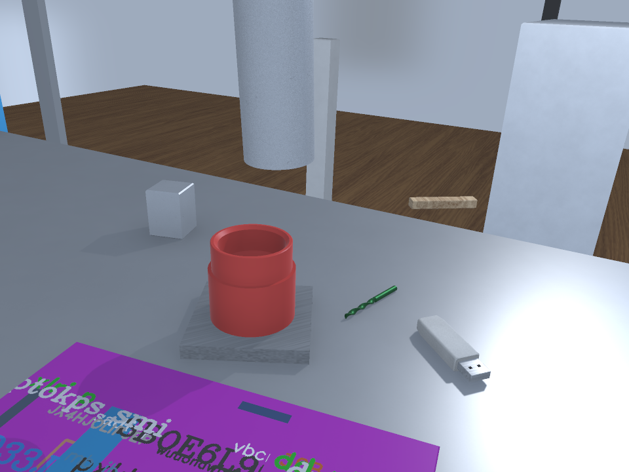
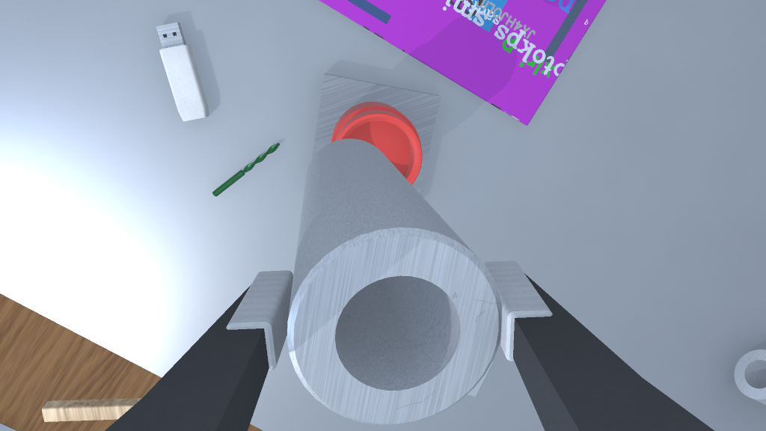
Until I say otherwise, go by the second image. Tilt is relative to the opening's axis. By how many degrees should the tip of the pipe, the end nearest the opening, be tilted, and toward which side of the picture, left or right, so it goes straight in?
3° to the right
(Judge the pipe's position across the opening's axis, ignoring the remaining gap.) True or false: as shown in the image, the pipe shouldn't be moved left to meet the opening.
True
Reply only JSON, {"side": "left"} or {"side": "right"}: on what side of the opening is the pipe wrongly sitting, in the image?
{"side": "left"}
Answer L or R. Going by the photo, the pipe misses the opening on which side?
L
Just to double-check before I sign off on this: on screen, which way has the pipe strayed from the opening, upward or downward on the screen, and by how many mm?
Downward, 1 mm
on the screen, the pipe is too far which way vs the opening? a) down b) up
a
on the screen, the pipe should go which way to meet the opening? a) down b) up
b
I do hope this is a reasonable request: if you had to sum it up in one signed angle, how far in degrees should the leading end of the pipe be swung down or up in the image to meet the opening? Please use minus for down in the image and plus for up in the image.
+2°
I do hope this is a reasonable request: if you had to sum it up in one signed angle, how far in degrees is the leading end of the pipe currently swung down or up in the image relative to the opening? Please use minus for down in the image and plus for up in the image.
-2°
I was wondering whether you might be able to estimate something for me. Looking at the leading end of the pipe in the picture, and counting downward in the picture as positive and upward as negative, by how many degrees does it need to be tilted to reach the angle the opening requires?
-2°
